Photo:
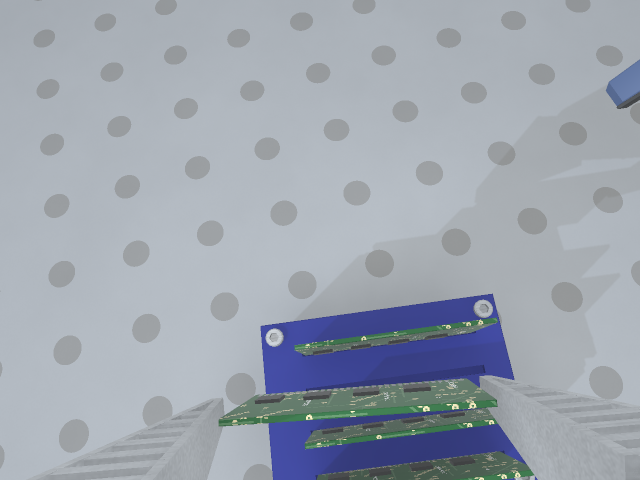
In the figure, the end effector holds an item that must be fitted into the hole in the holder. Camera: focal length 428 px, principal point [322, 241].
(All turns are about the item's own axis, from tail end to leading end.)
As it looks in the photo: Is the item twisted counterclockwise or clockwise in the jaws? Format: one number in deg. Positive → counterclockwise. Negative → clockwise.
1
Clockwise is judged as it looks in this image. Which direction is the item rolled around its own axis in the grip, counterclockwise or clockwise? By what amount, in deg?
1 deg counterclockwise
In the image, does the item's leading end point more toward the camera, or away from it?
away
